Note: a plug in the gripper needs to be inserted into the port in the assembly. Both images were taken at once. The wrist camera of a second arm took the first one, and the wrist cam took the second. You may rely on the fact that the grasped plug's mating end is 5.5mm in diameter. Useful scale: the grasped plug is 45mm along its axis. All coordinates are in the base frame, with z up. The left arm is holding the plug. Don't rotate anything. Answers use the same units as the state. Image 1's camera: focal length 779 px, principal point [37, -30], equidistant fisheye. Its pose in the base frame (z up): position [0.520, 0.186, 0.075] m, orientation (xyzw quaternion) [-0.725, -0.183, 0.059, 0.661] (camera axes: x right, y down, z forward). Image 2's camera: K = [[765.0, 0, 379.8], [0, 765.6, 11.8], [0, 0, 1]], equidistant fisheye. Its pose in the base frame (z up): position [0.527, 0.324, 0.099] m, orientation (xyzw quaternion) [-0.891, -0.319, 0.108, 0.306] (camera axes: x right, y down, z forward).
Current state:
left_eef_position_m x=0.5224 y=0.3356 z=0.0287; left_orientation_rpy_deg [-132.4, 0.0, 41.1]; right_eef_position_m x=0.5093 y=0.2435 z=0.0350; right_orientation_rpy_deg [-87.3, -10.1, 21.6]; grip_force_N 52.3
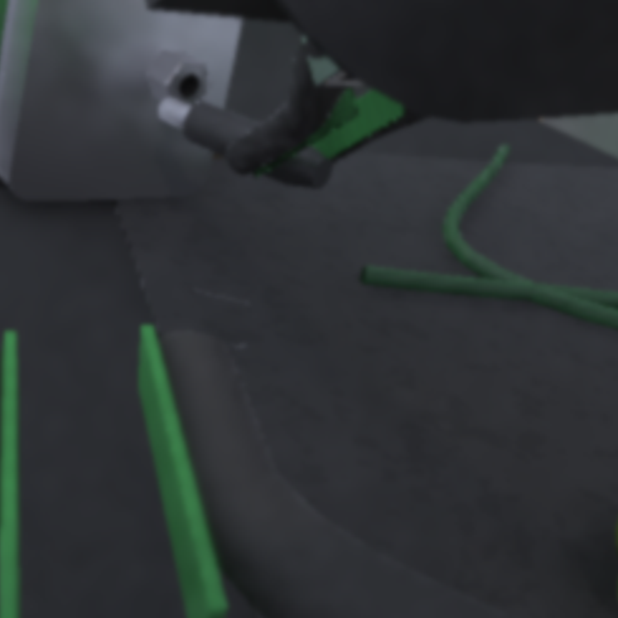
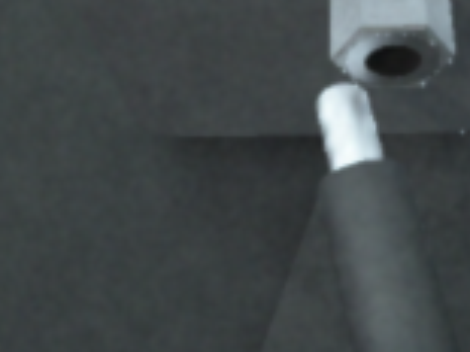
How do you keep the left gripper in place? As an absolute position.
x=0.5224 y=0.3356 z=0.0287

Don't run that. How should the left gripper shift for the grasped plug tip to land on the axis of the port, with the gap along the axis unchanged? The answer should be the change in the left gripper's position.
x=0.0043 y=0.0037 z=0.0053
